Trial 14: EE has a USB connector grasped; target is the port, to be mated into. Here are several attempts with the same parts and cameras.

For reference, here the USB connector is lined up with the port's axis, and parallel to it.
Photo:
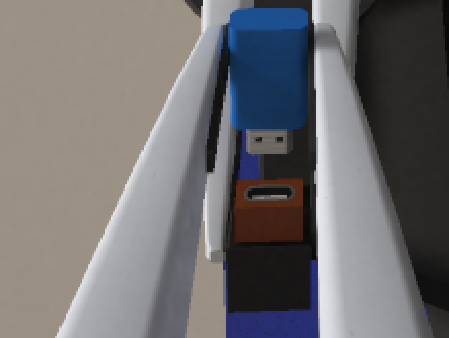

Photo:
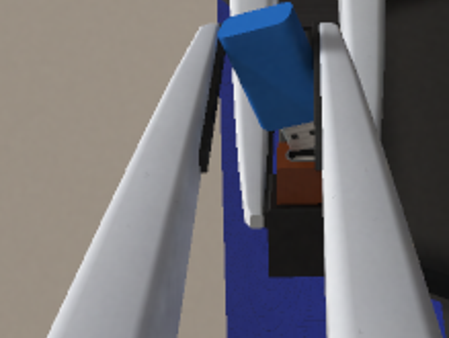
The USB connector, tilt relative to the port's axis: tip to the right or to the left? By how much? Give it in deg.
right, 21.4°
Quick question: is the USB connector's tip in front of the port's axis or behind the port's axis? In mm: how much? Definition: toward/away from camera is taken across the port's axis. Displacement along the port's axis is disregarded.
0 mm
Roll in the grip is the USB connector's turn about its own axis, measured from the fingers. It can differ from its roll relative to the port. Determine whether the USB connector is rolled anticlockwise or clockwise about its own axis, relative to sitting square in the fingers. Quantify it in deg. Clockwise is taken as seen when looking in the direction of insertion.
clockwise, 10.7°
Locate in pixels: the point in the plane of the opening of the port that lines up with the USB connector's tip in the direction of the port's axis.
(311, 155)
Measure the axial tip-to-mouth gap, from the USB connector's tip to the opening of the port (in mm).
2 mm

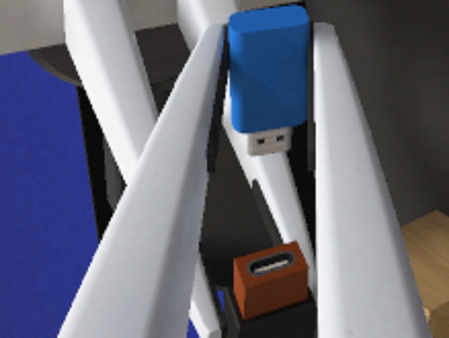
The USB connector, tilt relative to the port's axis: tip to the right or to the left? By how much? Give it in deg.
right, 2.2°
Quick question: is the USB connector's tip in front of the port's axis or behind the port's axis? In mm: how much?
behind, 3 mm
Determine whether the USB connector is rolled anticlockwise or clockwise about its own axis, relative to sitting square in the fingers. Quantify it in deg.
anticlockwise, 12.7°
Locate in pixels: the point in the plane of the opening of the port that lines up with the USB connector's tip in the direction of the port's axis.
(265, 252)
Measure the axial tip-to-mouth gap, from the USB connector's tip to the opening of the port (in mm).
25 mm
